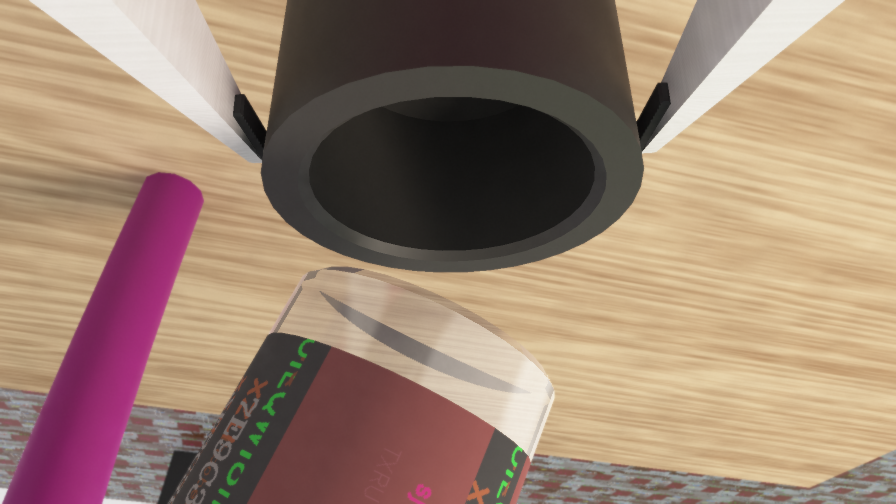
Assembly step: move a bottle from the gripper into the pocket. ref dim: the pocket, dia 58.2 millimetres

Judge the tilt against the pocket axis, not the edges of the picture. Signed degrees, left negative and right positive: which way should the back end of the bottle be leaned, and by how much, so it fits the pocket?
+24°
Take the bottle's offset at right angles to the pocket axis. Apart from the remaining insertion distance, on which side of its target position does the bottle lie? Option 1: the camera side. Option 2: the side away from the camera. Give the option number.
2
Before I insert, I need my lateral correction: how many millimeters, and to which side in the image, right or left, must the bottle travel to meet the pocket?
5 mm, right
